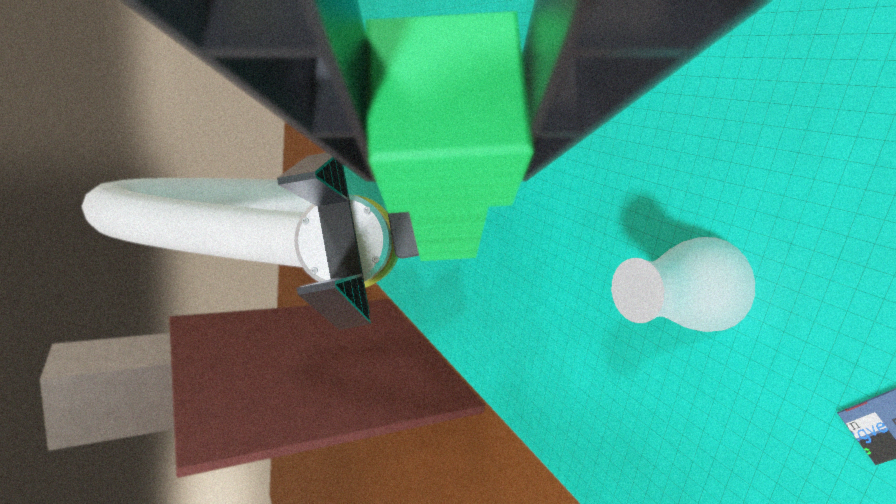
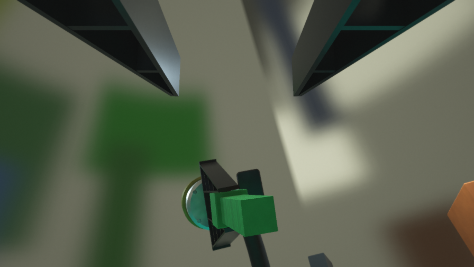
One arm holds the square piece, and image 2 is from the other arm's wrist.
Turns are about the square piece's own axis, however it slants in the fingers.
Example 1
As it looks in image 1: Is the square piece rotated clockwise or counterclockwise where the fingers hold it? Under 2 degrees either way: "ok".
counterclockwise
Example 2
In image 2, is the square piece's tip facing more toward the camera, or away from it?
toward
